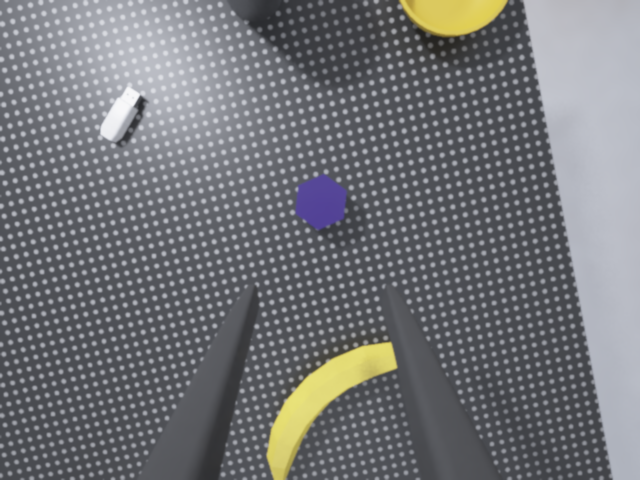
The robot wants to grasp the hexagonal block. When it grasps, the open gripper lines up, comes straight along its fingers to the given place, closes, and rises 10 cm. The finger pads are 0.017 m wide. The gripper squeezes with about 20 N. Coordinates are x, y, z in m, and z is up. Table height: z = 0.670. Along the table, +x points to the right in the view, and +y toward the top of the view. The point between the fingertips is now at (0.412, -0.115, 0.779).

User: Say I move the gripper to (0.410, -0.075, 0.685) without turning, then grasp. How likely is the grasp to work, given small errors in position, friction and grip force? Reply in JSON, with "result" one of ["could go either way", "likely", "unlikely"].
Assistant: {"result": "could go either way"}
